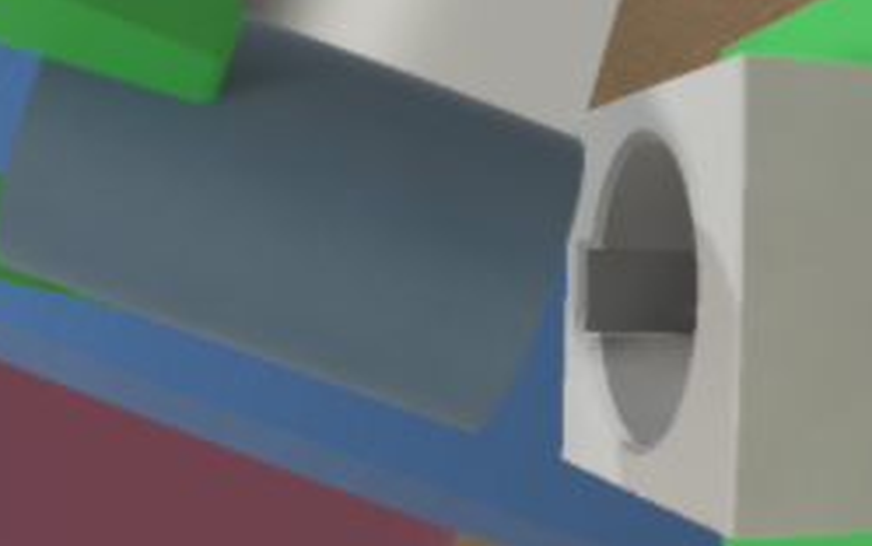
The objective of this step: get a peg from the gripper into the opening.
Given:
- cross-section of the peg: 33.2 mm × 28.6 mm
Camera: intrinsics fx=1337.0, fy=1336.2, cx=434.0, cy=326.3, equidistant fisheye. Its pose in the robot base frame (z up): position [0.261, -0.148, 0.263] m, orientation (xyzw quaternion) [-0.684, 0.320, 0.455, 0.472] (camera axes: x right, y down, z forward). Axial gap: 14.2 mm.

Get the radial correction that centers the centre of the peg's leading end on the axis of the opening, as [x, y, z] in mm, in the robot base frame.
[-3.6, 8.0, 0.3]
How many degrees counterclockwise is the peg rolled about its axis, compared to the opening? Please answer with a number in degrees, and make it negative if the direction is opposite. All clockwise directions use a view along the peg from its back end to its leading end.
28
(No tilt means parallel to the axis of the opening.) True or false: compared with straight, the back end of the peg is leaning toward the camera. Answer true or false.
false
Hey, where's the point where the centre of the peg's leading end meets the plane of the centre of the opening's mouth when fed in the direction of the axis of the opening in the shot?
(667, 287)
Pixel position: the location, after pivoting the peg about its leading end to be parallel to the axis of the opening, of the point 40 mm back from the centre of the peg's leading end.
(77, 277)
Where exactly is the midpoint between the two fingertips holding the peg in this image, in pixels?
(185, 176)
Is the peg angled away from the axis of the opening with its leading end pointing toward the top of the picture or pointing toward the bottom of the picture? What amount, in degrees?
down, 19°
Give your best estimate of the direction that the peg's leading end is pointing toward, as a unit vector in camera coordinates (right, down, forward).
[0.93, 0.34, 0.12]
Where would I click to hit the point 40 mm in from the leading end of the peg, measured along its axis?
(108, 133)
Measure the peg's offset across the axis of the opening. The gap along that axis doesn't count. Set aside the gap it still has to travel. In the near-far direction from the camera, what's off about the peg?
It's too near the camera.
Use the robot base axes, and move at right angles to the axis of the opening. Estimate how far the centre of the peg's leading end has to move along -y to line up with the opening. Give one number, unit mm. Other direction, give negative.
-8
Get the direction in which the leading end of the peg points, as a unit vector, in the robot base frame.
[0.02, -0.01, -1.00]
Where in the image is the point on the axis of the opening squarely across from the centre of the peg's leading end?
(499, 289)
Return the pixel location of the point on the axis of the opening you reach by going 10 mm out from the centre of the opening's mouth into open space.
(540, 290)
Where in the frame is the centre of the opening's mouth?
(636, 292)
